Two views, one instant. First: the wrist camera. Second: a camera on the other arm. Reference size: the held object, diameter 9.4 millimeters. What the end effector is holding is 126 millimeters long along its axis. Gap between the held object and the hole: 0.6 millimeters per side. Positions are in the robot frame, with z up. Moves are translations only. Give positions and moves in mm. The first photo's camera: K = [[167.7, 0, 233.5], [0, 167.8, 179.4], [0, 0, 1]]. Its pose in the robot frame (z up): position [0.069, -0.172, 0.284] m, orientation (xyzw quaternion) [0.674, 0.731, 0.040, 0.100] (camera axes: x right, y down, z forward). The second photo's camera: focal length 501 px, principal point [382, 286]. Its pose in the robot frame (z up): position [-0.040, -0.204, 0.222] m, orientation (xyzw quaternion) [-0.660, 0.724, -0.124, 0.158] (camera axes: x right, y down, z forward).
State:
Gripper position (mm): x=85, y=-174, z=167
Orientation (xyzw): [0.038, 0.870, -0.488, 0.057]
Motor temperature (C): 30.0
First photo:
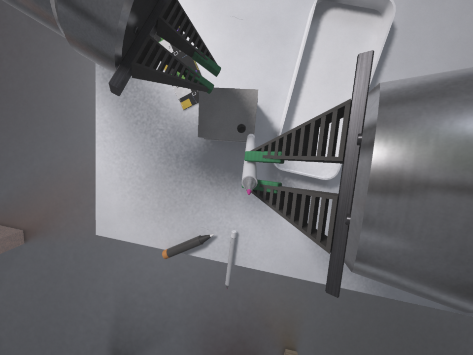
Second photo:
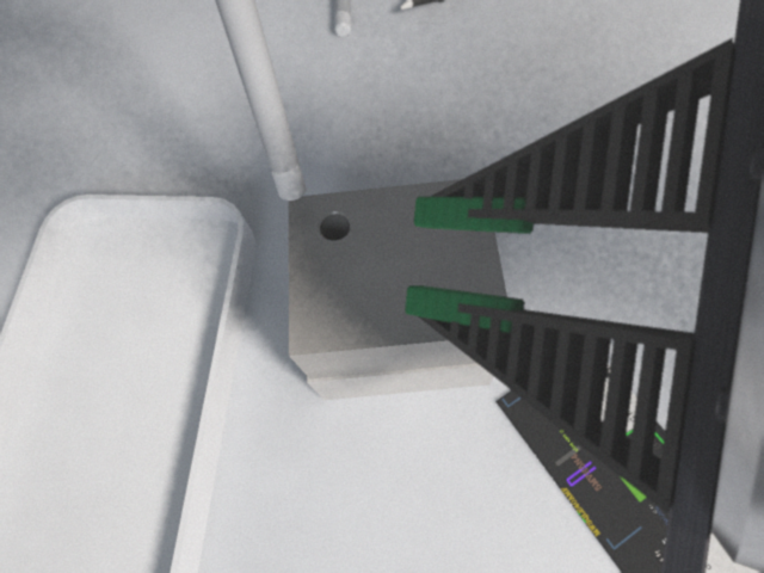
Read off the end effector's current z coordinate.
167 mm

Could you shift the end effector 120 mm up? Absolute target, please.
x=85, y=-174, z=287

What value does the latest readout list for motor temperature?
30.0 C

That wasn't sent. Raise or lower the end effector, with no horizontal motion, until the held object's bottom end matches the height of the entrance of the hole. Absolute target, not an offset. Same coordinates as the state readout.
x=85, y=-174, z=160
